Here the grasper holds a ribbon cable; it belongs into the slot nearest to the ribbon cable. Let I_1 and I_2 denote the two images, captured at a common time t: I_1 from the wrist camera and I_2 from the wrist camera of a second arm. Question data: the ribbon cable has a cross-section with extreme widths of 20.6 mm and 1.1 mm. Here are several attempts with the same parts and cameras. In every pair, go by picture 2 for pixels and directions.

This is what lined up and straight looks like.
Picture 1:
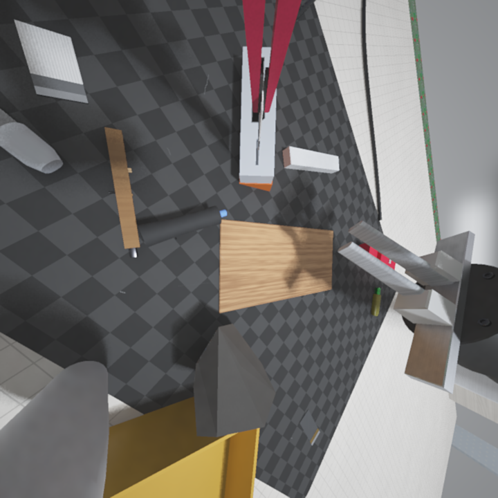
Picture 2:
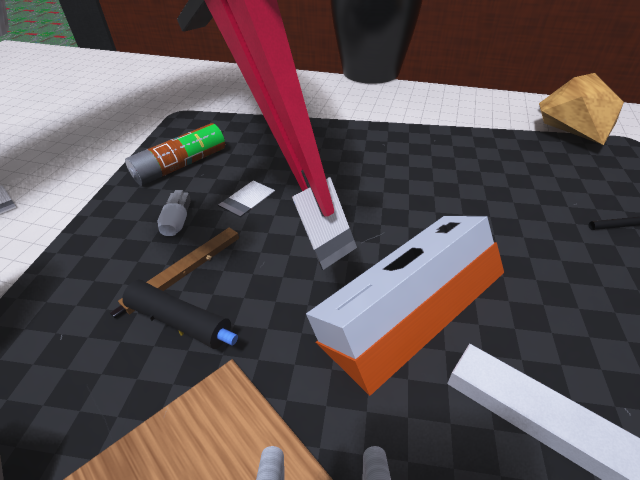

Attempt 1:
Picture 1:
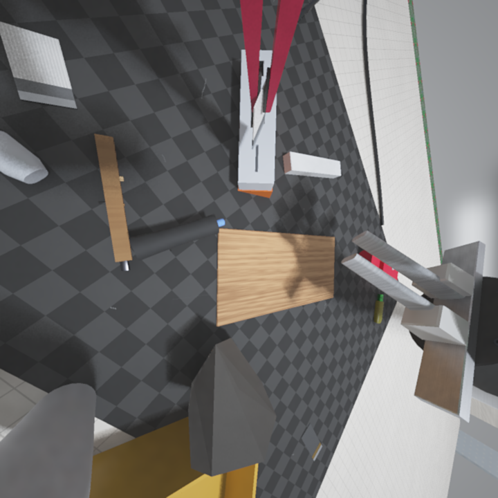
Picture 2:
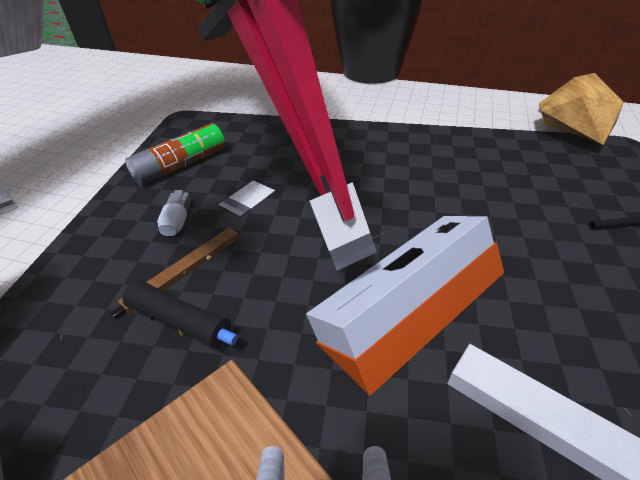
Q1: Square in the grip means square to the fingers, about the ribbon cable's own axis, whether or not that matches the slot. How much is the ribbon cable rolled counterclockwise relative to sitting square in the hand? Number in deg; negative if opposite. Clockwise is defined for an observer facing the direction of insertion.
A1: -21

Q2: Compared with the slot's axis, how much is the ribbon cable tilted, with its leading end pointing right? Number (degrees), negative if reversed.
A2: -1

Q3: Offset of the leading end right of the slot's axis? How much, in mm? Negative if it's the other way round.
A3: 6.7

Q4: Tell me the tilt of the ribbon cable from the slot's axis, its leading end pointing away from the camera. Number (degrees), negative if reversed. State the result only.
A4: 0

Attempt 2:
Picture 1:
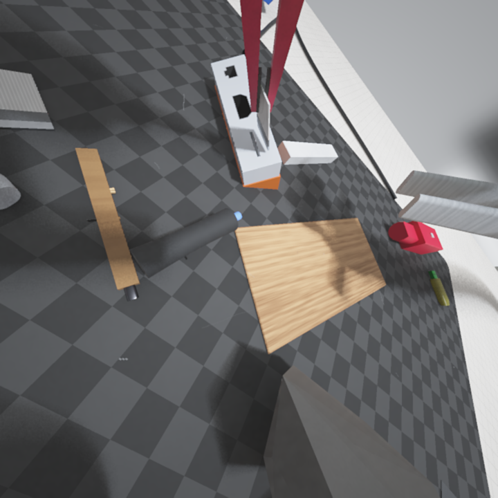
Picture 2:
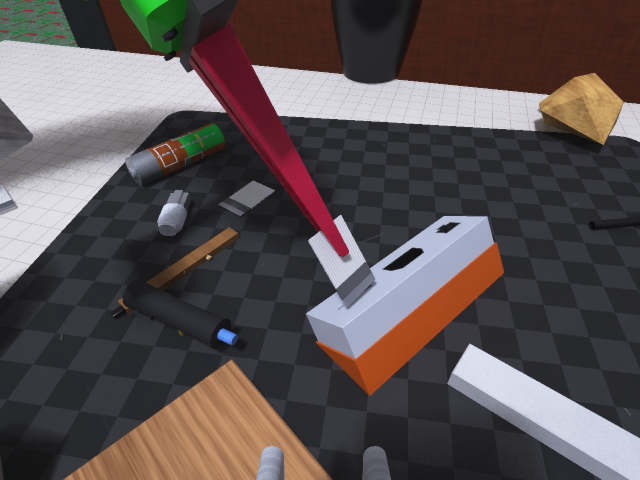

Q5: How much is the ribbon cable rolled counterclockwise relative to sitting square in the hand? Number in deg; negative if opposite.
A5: 22

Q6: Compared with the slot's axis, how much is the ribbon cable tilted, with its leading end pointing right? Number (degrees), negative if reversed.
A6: 7

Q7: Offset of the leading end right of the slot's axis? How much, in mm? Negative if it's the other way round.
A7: 3.2

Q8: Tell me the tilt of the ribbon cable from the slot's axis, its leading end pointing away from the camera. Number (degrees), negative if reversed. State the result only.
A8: -1

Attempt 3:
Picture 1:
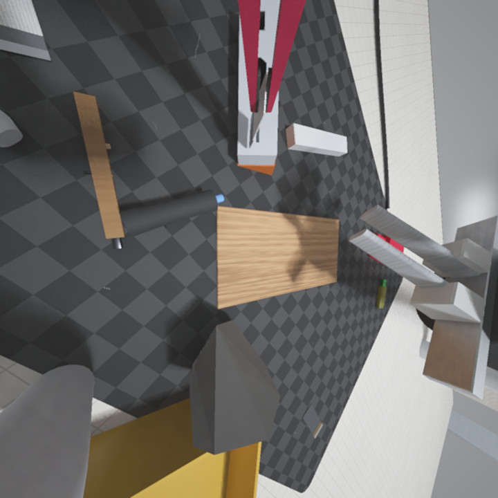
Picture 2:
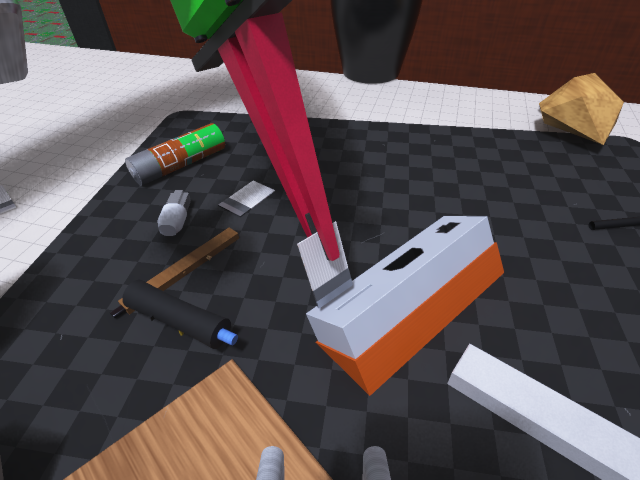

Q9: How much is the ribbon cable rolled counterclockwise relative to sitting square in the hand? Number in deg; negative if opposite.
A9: -2

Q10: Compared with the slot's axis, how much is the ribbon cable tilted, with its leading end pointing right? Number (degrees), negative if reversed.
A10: -5

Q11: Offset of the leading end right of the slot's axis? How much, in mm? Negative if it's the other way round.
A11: -8.2

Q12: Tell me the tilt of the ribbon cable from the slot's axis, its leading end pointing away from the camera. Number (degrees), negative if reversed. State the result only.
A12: 12

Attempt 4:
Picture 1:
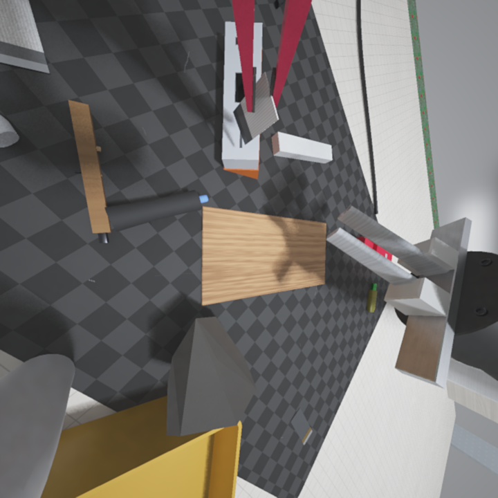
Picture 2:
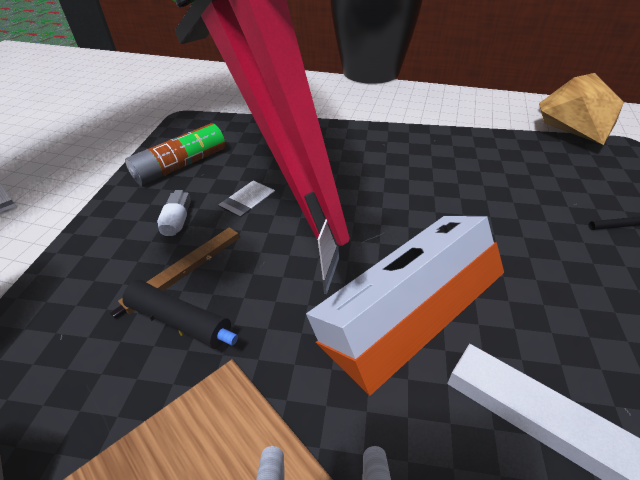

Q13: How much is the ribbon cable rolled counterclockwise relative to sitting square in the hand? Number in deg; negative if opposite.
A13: 29

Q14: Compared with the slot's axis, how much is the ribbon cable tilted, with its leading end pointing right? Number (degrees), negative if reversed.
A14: -11

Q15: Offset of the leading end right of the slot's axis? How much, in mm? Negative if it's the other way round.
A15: -6.1

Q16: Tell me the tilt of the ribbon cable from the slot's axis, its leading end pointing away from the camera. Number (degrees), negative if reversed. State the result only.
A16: 31
